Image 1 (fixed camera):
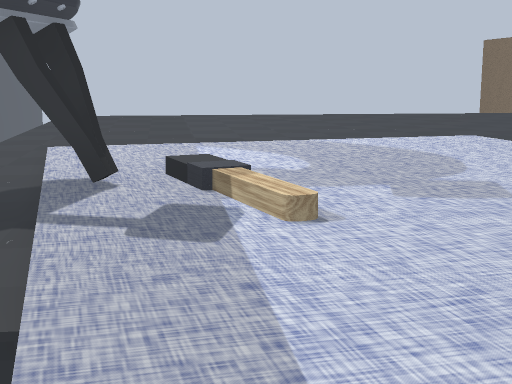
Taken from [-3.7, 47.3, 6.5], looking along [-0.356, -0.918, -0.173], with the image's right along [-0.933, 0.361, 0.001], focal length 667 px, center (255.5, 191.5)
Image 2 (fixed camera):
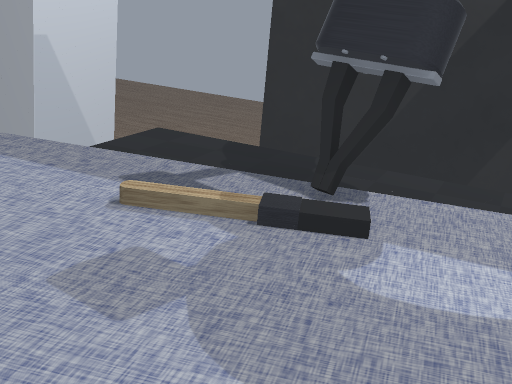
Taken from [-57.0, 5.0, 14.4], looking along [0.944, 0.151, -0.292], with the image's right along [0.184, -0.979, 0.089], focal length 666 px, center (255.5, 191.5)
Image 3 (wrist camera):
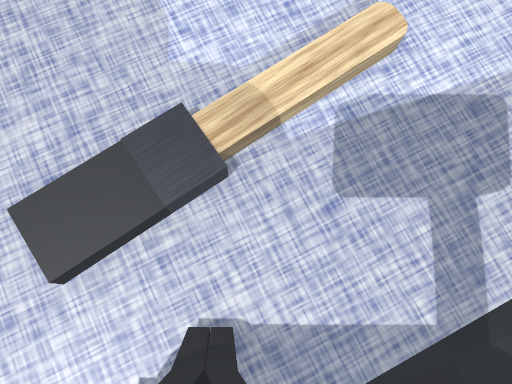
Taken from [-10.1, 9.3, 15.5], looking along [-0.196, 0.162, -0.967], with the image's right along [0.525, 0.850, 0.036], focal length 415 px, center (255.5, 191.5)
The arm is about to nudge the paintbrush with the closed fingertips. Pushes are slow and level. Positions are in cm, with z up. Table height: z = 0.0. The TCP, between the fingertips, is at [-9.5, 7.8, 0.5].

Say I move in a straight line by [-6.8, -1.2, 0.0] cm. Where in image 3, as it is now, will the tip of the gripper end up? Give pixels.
[89, 194]

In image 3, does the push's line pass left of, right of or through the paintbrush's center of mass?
Left of it

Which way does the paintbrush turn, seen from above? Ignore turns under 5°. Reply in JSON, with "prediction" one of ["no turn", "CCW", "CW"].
{"prediction": "CW"}

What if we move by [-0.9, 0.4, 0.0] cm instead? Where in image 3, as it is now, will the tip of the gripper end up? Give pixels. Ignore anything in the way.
[207, 312]
